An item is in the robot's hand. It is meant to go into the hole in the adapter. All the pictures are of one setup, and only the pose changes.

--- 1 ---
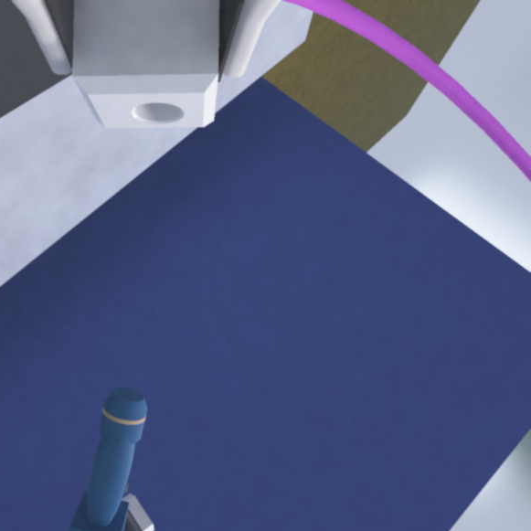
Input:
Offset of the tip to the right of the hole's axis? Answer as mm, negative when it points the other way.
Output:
-4.6

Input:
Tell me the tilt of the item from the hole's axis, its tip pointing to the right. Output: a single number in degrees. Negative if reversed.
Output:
11.4

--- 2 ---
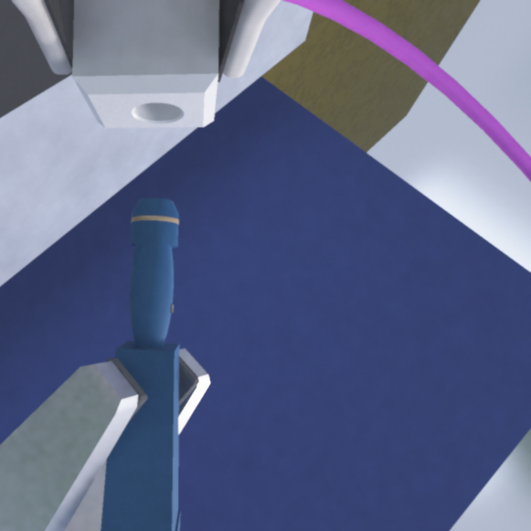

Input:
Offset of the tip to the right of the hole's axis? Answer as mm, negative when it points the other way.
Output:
-0.1

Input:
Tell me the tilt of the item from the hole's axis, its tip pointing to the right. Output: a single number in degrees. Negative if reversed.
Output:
1.5

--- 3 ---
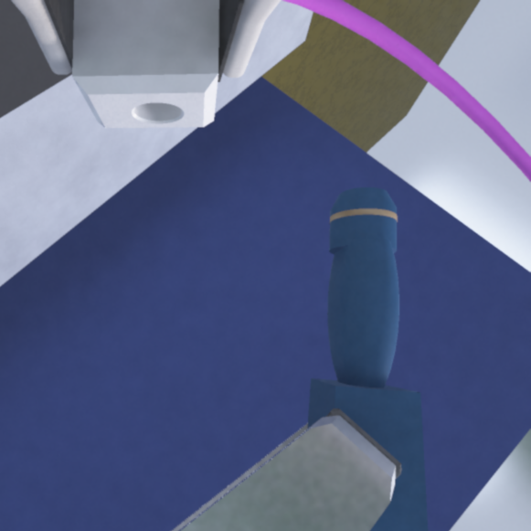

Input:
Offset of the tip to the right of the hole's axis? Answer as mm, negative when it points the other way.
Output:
32.3

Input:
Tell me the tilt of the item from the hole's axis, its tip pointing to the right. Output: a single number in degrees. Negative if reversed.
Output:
2.2
